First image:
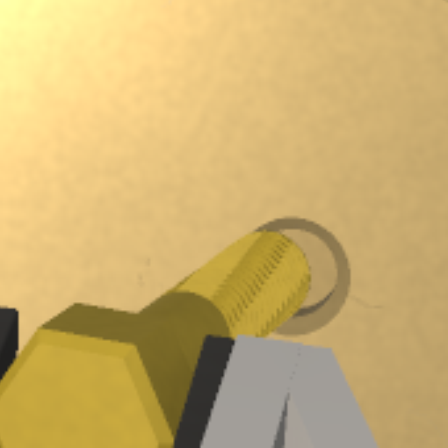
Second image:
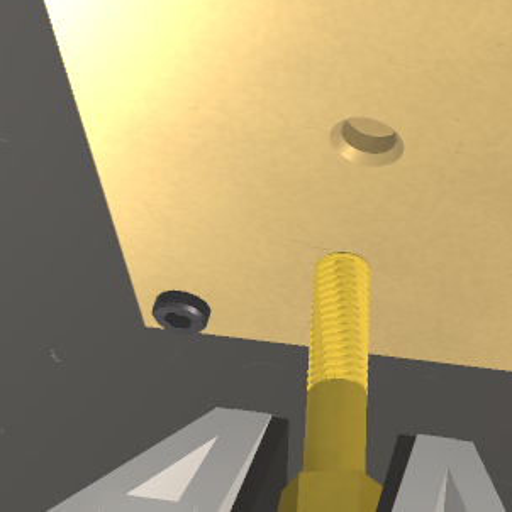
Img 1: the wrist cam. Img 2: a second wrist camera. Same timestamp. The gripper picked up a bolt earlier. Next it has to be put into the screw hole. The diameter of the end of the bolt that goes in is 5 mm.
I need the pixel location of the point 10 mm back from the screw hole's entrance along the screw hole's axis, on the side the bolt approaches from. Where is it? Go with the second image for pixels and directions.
[343, 228]
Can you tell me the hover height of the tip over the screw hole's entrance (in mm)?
12
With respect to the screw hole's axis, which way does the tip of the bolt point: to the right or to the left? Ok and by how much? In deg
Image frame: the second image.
10.3° left
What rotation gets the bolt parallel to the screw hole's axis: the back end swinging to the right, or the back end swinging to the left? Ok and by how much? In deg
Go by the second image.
10.3° left
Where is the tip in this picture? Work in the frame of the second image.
[342, 267]
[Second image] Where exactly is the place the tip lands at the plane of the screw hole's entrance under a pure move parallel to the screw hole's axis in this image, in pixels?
[370, 163]
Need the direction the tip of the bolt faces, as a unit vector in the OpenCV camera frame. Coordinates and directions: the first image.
[0.23, -0.01, 0.97]
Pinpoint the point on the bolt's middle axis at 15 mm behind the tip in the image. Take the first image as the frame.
[170, 352]
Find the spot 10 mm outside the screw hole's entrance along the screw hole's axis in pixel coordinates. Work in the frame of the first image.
[270, 320]
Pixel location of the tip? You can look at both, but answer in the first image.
[268, 274]
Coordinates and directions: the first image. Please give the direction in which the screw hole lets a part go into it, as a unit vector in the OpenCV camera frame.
[0.04, 0.00, 1.00]
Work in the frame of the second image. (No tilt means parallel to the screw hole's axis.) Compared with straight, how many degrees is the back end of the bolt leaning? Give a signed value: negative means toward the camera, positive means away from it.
-4.4°
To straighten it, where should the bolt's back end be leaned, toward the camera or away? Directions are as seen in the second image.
It should be leaned away from the camera.
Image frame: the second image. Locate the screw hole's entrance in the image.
[366, 142]
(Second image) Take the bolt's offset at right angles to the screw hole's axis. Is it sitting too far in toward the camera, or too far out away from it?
Too far out away from it
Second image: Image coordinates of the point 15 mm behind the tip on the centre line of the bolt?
[336, 416]
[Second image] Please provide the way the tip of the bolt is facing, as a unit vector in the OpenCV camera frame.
[-0.08, -0.70, 0.71]
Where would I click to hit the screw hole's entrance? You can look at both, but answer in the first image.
[291, 276]
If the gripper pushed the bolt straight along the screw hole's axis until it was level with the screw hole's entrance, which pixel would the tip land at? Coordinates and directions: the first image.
[294, 224]
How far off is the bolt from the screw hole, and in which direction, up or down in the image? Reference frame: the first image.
3 mm up
